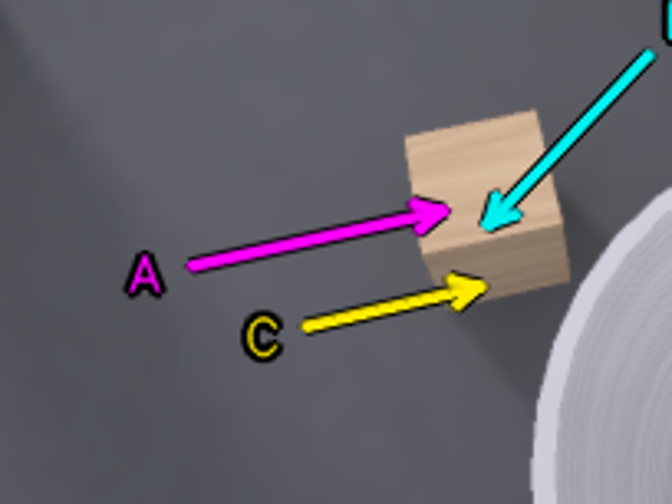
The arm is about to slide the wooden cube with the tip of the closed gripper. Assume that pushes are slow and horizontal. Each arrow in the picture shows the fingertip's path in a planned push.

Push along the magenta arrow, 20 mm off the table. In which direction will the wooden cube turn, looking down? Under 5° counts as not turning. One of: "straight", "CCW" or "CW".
straight
